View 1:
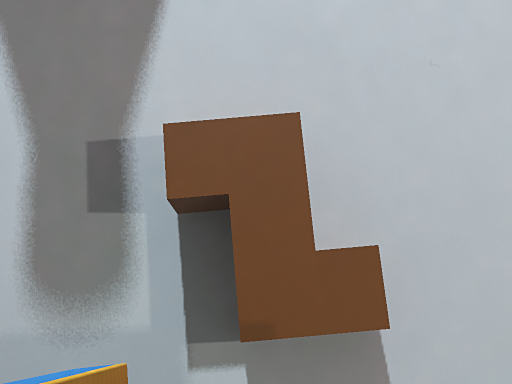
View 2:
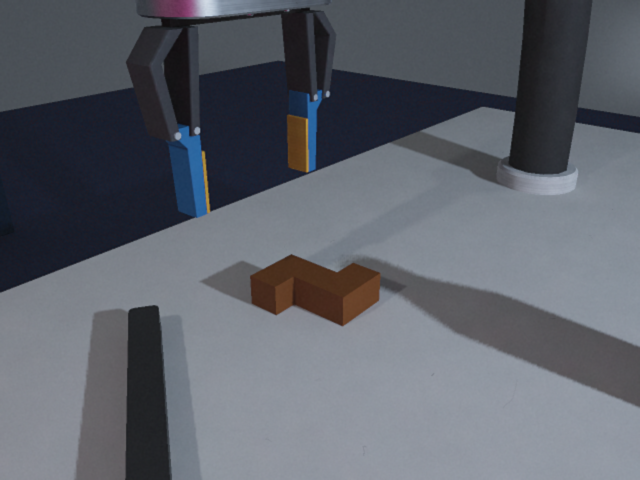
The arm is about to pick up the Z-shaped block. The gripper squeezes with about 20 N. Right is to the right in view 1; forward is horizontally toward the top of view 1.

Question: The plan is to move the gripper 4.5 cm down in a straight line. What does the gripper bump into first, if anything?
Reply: Nothing
